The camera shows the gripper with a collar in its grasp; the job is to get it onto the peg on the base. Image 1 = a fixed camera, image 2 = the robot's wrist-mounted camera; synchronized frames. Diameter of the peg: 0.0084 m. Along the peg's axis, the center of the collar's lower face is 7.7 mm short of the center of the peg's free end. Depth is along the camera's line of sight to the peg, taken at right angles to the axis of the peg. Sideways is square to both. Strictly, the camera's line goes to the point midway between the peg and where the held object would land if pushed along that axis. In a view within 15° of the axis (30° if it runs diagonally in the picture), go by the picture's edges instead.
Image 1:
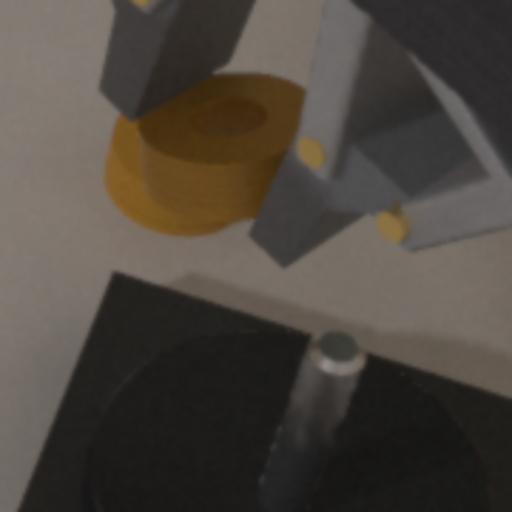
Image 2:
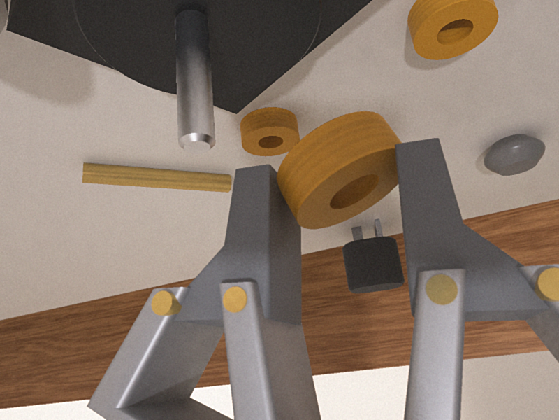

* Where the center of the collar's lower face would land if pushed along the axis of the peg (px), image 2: (326, 124)
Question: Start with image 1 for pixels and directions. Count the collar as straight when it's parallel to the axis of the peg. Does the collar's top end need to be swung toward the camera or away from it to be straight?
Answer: The top end needs to be swung toward the camera.
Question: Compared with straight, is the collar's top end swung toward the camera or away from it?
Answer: The top end is swung away from the camera.
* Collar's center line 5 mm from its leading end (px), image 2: (342, 173)
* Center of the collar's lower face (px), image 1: (231, 174)
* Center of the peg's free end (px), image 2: (197, 147)
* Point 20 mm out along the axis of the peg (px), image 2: (200, 231)
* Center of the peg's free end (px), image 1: (338, 346)
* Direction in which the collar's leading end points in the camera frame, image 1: [0.16, 0.80, 0.57]
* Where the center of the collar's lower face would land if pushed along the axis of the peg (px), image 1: (221, 210)
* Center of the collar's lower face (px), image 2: (331, 155)
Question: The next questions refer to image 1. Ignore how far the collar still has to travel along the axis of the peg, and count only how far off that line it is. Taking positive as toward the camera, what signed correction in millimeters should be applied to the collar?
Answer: +19.3 mm
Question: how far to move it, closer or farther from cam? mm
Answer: closer, 19.3 mm
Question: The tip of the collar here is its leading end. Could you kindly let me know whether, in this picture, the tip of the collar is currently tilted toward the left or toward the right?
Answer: The tip is tilted toward the right.
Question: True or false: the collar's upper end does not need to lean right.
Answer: false
